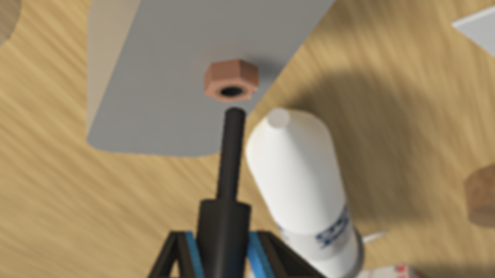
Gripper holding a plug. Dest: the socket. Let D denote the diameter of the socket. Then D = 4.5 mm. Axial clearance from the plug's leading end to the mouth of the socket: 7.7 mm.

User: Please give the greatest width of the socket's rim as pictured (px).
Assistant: 23
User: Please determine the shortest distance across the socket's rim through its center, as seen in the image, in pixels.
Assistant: 10
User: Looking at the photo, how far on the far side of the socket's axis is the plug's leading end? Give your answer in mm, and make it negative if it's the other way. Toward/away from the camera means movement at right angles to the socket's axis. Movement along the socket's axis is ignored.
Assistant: -8.1
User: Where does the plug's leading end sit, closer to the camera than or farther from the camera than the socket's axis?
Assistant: closer
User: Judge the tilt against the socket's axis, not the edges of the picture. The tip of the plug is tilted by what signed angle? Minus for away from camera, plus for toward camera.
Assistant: +7°
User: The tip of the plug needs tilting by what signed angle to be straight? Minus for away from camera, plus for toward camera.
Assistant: -7°
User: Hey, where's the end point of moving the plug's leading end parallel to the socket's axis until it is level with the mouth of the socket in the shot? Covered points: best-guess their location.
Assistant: x=234, y=72
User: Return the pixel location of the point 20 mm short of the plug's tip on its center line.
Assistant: x=224, y=215
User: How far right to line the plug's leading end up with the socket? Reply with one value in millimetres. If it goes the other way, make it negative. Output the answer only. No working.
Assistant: -0.7
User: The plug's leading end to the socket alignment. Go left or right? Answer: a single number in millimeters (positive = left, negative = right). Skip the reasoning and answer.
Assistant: 0.7
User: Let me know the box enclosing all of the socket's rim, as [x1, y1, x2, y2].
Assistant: [219, 86, 243, 96]
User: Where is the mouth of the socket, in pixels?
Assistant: x=231, y=91
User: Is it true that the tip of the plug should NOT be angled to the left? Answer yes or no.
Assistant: no
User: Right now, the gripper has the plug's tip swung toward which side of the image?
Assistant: Right
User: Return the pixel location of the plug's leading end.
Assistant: x=236, y=109
